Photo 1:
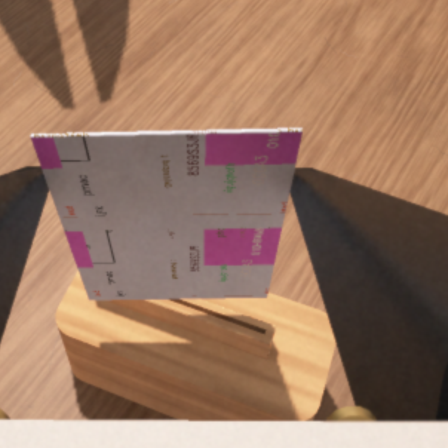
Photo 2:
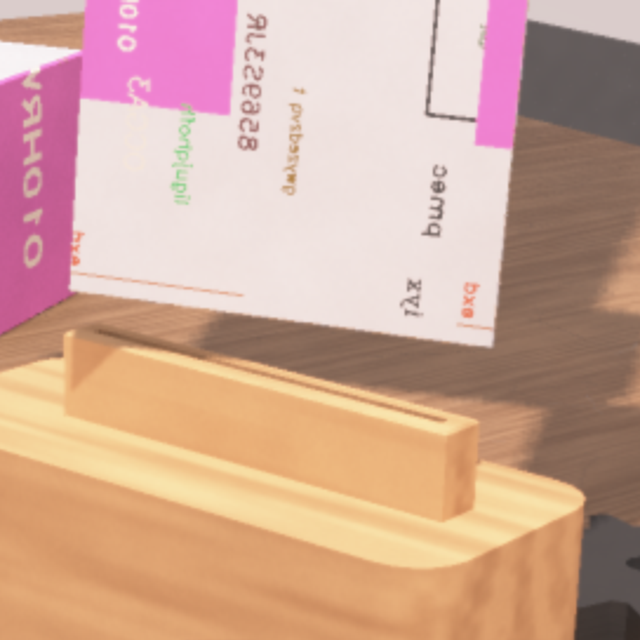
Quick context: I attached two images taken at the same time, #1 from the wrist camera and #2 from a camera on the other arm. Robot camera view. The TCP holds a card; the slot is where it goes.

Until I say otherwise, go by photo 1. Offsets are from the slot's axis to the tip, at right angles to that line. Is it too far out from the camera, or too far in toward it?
Too far in toward the camera, 2 mm.
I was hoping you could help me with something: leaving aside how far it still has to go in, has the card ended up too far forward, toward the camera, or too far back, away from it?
forward
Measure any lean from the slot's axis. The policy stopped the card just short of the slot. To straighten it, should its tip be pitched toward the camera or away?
Its tip should be pitched toward the camera.
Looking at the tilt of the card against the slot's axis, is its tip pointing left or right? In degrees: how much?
1° right
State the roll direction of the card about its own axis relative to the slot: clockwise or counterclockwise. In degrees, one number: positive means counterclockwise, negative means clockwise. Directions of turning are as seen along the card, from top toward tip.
+22
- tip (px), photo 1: (177, 298)
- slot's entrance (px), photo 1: (181, 302)
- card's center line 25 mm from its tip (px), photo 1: (175, 263)
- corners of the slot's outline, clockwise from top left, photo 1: (105, 272), (263, 328), (262, 333), (103, 276)
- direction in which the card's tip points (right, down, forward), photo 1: [0.04, 0.55, 0.83]
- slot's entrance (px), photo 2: (263, 373)
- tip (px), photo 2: (277, 319)
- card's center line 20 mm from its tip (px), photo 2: (290, 155)
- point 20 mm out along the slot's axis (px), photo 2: (267, 214)
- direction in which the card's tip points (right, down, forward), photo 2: [-0.09, 0.95, 0.29]
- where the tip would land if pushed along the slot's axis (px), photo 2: (276, 370)
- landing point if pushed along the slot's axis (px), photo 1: (177, 307)
